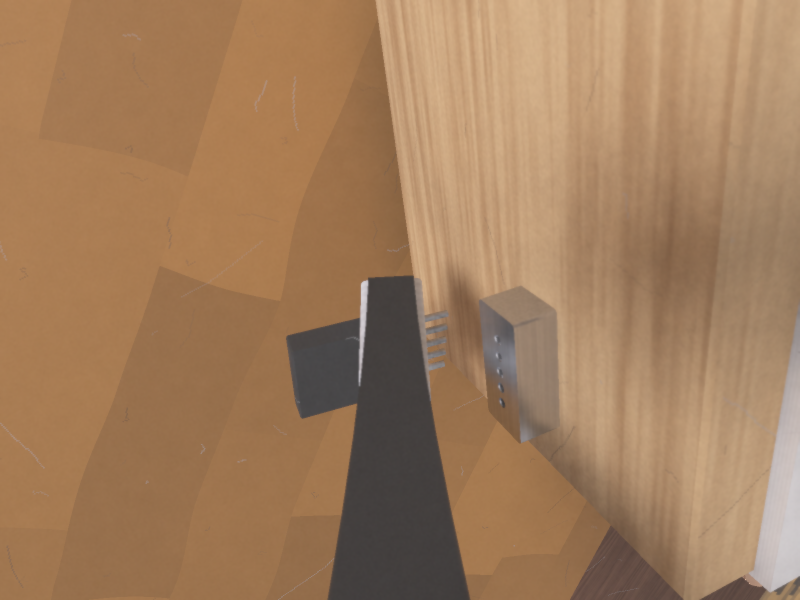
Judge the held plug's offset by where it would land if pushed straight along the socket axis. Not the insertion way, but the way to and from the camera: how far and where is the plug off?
12.7 mm too far from the camera

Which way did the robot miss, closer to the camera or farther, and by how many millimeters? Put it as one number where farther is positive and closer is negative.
+12.7 mm

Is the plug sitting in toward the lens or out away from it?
out

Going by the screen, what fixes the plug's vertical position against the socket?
Bring it lower

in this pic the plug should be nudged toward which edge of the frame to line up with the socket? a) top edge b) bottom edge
b

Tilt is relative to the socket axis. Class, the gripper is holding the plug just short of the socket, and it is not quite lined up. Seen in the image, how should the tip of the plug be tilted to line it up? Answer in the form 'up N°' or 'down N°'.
up 5°

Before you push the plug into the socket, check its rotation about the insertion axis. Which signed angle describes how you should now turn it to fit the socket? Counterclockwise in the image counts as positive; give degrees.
+14°

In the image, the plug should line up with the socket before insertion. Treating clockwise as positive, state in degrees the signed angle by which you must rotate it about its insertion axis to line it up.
-14°
